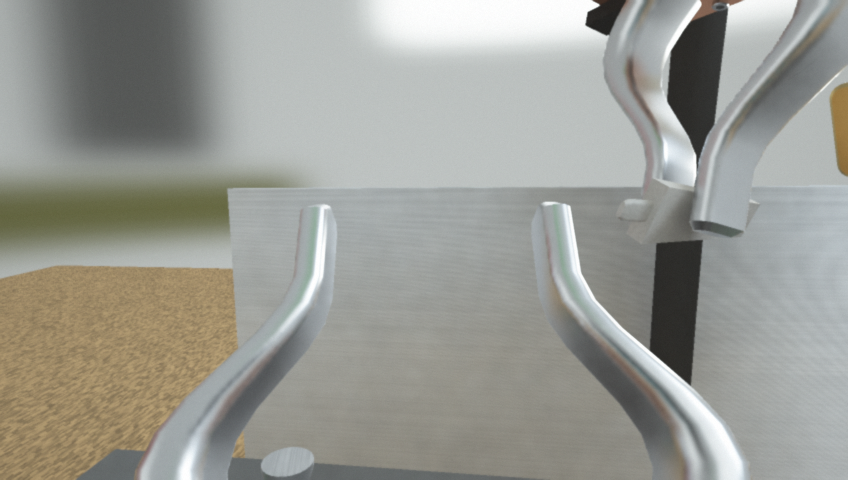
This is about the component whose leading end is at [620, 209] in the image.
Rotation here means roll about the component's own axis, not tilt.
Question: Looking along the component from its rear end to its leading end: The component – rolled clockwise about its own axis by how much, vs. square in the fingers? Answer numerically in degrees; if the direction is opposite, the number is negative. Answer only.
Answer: -27

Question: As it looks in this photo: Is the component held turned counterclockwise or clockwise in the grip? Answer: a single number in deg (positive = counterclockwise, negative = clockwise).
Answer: -27

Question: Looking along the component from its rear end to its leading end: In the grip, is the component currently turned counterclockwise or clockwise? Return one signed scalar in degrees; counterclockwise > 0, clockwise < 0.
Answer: 27
